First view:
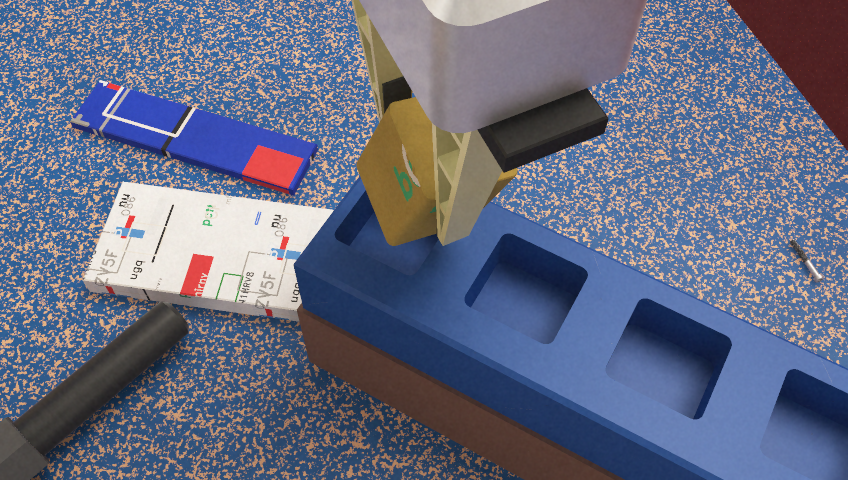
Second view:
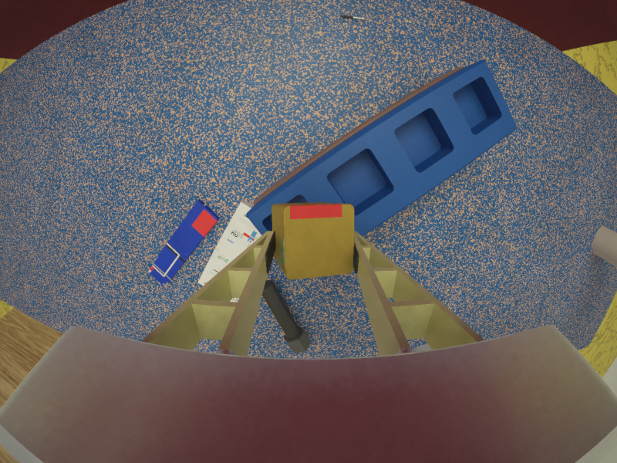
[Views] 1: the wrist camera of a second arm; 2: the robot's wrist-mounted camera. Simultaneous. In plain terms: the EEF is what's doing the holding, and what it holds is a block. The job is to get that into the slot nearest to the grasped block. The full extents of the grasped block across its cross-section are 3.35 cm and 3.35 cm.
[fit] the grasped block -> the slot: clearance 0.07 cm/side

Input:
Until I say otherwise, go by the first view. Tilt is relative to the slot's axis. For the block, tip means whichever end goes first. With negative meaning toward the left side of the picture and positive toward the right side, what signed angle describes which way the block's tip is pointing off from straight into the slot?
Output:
-17°
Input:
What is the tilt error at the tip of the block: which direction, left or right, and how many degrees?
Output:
Left, 17°
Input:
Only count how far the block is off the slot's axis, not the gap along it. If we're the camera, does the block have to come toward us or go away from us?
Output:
away from us
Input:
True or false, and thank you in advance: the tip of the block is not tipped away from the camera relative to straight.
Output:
False
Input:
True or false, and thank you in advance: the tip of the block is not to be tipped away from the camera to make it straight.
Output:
True
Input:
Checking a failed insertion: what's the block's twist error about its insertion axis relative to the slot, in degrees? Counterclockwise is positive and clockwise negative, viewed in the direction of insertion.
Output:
-36°
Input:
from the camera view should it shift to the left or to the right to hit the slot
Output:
to the left
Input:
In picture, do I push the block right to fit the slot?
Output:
No
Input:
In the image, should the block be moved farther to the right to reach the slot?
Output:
No
